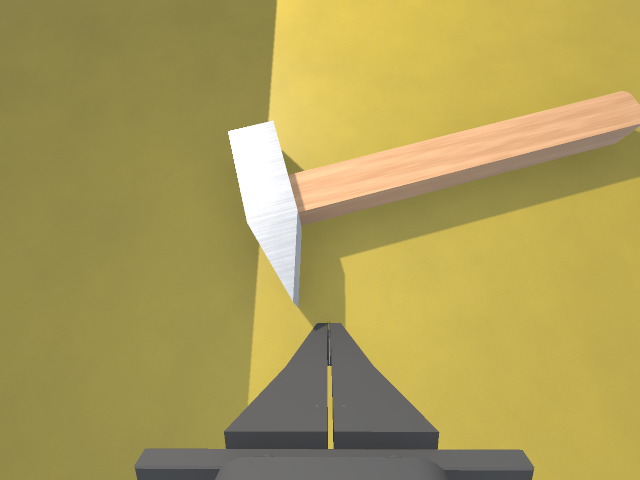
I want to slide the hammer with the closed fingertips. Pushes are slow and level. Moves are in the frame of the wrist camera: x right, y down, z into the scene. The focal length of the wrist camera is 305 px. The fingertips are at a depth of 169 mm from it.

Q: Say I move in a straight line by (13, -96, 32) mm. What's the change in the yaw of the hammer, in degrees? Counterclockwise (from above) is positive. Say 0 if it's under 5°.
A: 30
